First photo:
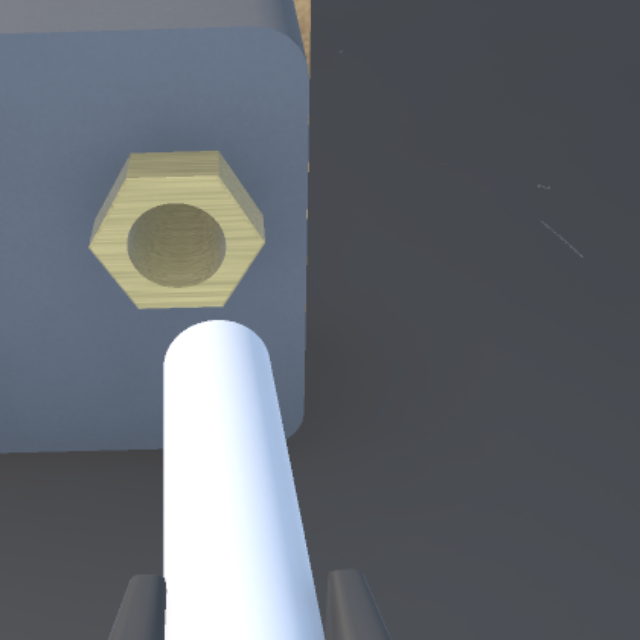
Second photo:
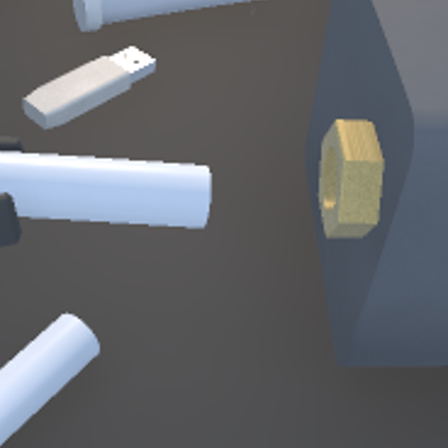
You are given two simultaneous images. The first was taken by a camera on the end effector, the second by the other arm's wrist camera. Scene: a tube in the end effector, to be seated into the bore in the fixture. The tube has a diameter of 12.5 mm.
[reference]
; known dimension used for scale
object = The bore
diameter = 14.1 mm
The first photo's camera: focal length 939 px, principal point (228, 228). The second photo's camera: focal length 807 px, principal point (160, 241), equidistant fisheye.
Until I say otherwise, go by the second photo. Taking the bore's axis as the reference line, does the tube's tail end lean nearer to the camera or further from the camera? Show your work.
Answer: If it were straight, the tube would be seen about 86° from end-on
It's seen about 79° from end-on
Its tail end leans 86 - 79 = 7° nearer to the camera, so its leading end points further from the camera
Answer: Nearer
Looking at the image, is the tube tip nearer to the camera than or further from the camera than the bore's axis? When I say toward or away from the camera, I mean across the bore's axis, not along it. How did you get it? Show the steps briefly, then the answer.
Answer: The second photo: leading end at (204, 196), bore at (329, 179)
The first photo: leading end at (216, 366), bore at (176, 246)
Let g be the gap along the axis, d the offset away from the second photo's camera, and s the offset downward in the second photo
s ≈ 4.5 mm
In the second photo it looks 24.9 mm out along the axis: 0.98 g + 0.22 d = 24.9
In the first photo it looks 5.9 mm across the axis (right is positive): -0.64 d + 0.77 s = 5.9
Solving: g = 26.3 mm, d = -3.8 mm
Answer: Nearer
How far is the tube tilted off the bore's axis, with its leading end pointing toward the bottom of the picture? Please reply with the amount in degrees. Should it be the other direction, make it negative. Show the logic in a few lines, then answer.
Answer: Leading end at (204, 196)
30 mm back along its center line: (54, 186)
If it were straight, that would be at (55, 193)
The difference has a component of 6.7 px toward the top of the picture
At about 5.03 px/mm, that's 6.7 / 5.03 = 1.3 mm
Its tail end leans asin(1.3 / 30) = 2° that way, so its leading end points toward the bottom of the picture
Answer: +2
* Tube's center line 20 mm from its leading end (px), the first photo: (227, 474)
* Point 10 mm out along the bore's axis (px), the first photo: (173, 285)
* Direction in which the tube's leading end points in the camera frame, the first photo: [-0.06, -0.40, 0.92]
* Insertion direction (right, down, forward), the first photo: [-0.01, -0.51, 0.86]
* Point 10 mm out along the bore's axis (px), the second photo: (282, 177)
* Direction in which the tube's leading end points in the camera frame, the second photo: [0.99, 0.06, 0.14]
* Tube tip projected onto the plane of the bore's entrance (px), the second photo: (333, 200)
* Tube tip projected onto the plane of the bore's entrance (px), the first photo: (217, 249)
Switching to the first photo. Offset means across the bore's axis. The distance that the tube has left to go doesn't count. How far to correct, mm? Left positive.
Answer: 5.9 mm
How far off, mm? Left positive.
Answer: -5.9 mm
